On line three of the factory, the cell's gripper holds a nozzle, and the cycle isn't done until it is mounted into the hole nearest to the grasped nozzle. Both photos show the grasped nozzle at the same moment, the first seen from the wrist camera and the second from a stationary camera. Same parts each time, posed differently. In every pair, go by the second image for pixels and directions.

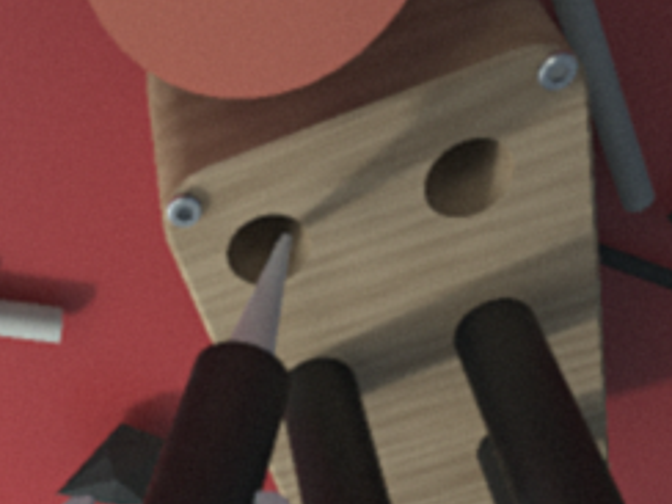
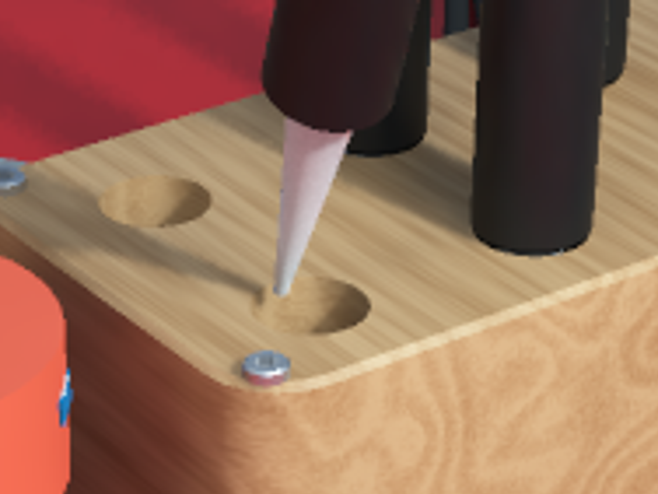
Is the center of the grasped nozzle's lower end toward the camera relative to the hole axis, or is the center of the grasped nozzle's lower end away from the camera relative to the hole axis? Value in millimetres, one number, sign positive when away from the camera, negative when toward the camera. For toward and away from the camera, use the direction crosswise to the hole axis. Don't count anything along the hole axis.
1.9

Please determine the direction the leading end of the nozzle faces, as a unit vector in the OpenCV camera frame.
[-0.13, 0.55, 0.83]

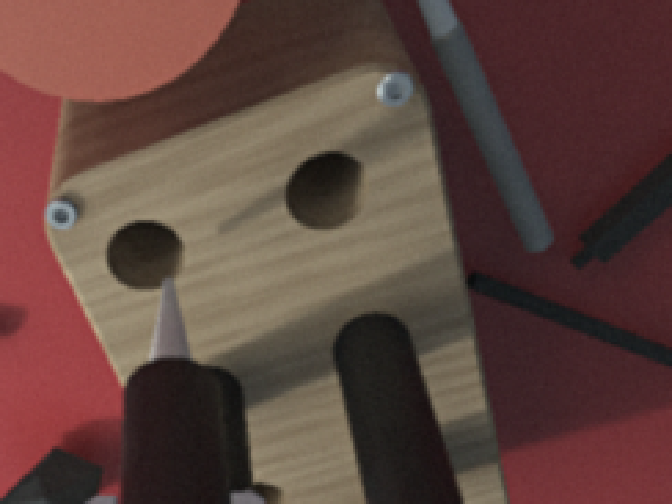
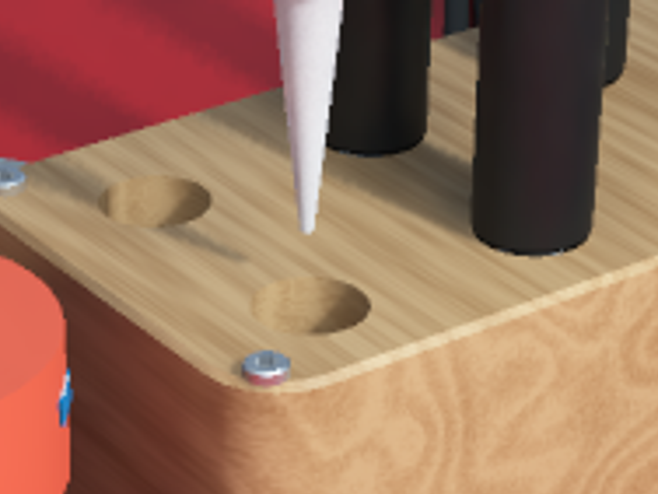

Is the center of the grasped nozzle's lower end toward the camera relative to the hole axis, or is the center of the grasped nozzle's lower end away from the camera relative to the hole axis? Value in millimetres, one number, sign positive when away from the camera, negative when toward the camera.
4.7

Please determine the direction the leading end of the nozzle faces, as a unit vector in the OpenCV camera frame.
[0.02, 0.78, 0.62]

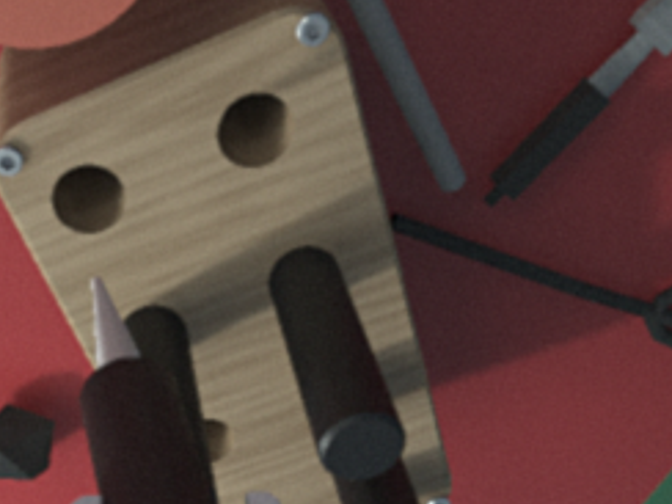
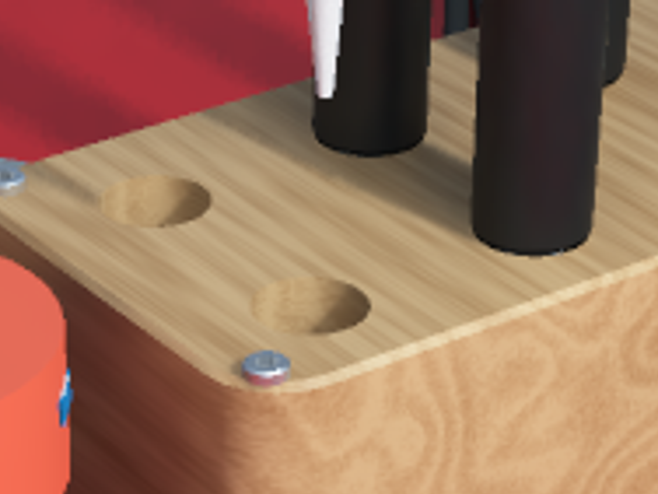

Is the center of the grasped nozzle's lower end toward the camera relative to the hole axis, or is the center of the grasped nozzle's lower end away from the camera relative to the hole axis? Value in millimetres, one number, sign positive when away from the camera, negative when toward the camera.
1.0

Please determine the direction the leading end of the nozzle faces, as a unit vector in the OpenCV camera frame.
[0.03, 0.84, 0.54]

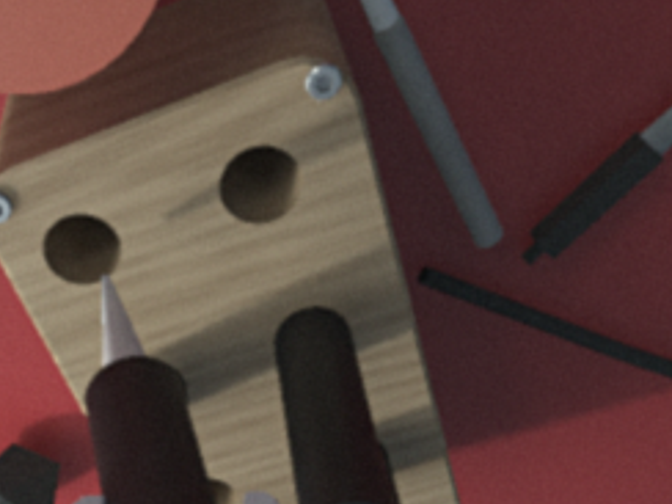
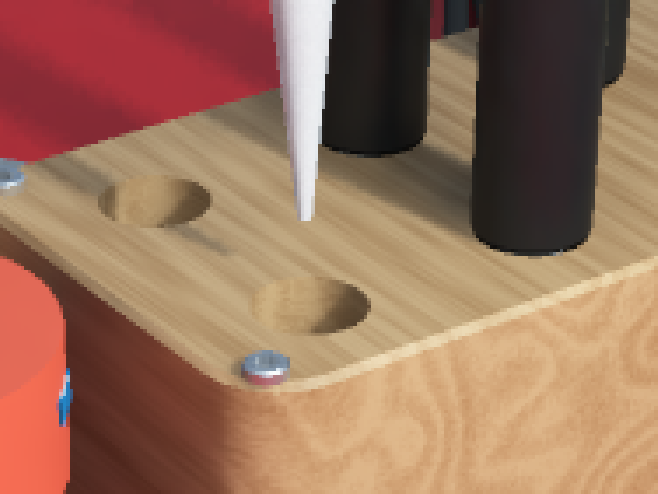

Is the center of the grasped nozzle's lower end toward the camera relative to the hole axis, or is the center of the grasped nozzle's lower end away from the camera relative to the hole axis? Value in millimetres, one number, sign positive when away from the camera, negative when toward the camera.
5.1

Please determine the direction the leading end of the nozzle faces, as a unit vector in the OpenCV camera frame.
[0.03, 0.87, 0.49]

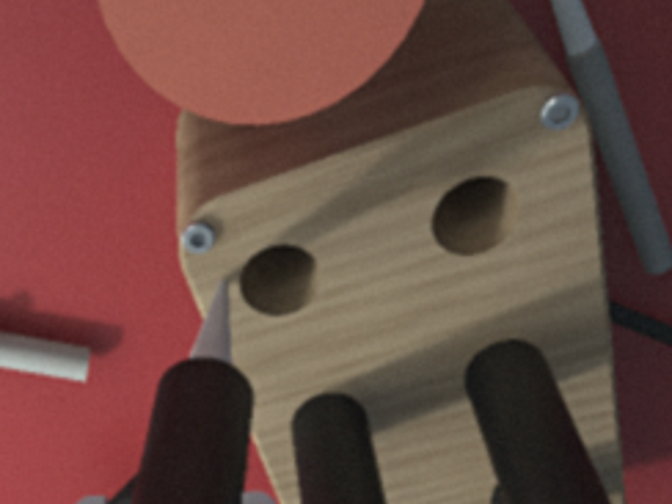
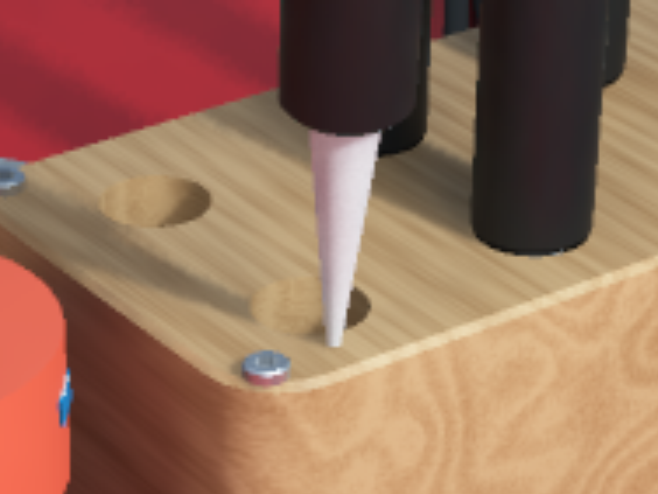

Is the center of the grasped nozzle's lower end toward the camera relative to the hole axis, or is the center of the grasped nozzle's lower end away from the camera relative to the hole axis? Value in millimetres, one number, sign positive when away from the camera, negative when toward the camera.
-10.6

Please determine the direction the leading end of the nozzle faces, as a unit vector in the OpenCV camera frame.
[-0.01, 0.70, 0.71]

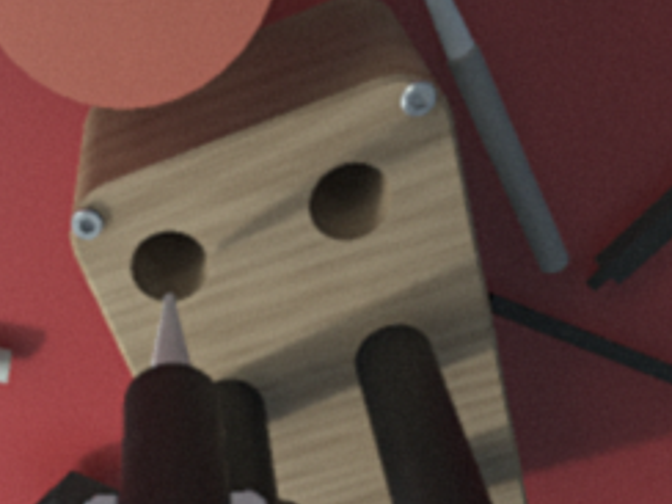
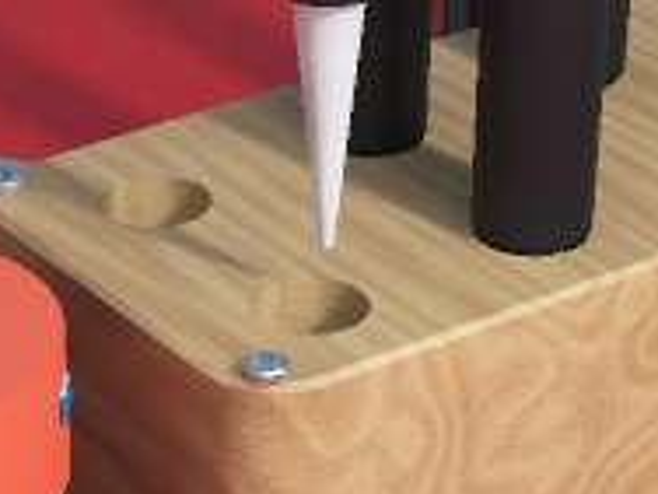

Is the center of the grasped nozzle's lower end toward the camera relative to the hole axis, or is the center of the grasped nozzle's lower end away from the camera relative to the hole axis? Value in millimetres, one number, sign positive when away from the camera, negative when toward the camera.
0.5

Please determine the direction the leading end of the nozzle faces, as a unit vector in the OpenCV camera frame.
[0.02, 0.78, 0.62]
